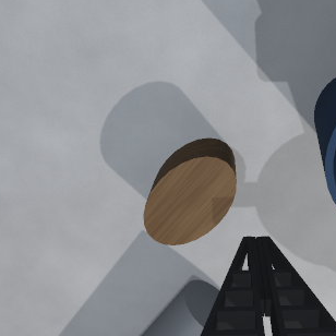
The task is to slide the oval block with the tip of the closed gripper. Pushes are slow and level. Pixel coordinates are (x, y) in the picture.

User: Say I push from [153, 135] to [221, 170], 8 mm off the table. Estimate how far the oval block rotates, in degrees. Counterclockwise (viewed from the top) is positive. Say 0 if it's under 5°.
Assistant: -49
